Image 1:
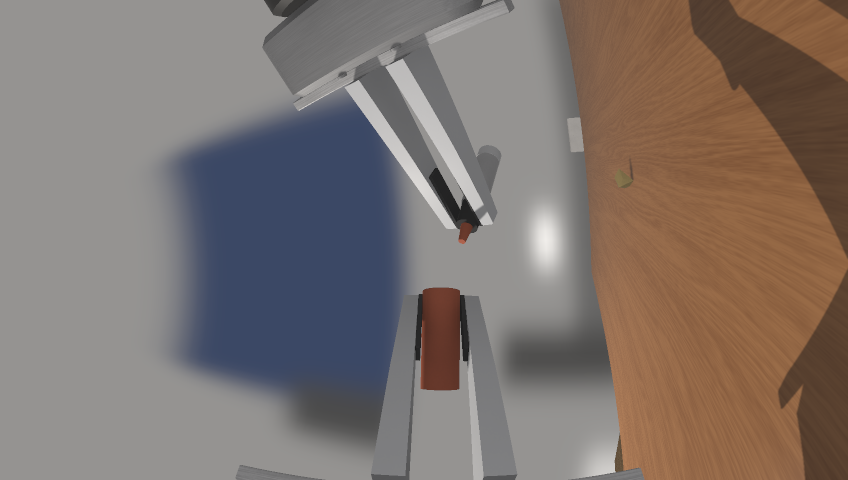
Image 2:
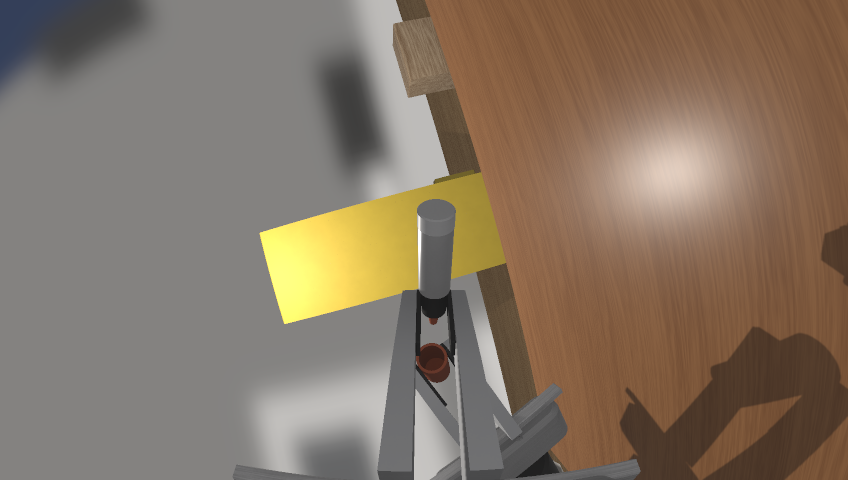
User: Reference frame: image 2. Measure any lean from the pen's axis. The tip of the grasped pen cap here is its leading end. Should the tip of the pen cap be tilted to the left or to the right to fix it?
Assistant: The tip should be tilted to the right.
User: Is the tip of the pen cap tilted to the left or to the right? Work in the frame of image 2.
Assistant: The tip is tilted to the left.
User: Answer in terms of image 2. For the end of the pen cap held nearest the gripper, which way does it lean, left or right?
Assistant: right
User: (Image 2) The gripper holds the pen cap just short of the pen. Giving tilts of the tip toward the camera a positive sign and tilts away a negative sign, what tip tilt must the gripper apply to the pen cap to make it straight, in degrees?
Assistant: -22°
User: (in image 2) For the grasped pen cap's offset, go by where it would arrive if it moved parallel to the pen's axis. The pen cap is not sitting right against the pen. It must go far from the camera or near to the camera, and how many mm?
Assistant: Far from the camera, by 2 mm.
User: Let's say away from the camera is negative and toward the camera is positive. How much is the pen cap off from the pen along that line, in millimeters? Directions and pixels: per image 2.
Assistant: +2 mm
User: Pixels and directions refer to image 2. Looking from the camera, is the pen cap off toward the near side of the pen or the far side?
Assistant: Near side
